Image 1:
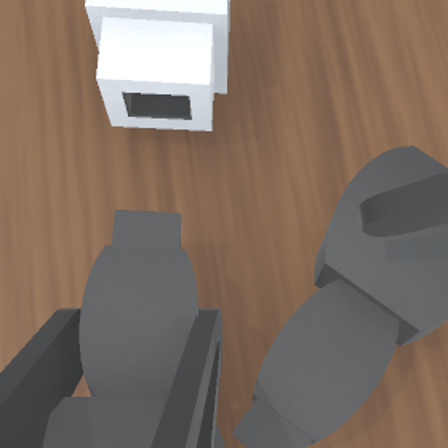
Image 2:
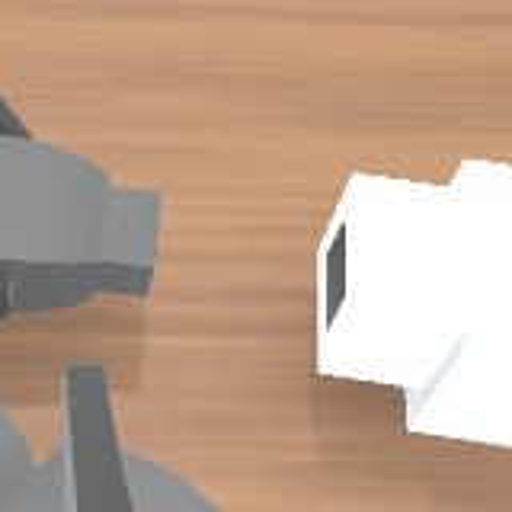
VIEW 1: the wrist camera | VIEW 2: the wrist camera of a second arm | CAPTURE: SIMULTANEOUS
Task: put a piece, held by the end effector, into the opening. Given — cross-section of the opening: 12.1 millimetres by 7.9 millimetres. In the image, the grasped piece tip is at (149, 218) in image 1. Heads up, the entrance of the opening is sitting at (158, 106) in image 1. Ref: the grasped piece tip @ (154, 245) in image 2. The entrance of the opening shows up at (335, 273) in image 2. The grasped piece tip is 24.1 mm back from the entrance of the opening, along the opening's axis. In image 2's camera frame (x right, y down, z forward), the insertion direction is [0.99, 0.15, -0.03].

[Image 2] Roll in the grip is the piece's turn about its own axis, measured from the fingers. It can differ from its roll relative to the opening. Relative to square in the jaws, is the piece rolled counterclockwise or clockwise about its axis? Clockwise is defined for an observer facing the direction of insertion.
clockwise
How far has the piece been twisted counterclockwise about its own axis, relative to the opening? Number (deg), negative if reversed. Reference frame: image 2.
-4
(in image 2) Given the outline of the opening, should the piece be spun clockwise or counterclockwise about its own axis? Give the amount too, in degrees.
counterclockwise, 4°
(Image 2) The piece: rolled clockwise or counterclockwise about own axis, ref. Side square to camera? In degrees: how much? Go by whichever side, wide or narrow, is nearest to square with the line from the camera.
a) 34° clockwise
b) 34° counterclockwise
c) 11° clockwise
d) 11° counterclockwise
b
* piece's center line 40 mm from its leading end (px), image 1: (134, 441)
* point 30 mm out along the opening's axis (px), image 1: (147, 248)
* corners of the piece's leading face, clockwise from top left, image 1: (116, 209), (180, 213), (179, 227), (120, 224)
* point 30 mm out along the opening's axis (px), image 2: (109, 239)
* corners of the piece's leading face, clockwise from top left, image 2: (162, 195), (155, 267), (146, 295), (153, 226)
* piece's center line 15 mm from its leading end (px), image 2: (42, 229)
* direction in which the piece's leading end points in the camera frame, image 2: [0.99, 0.15, -0.03]
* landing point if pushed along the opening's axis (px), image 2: (336, 273)
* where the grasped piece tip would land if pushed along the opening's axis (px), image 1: (157, 106)
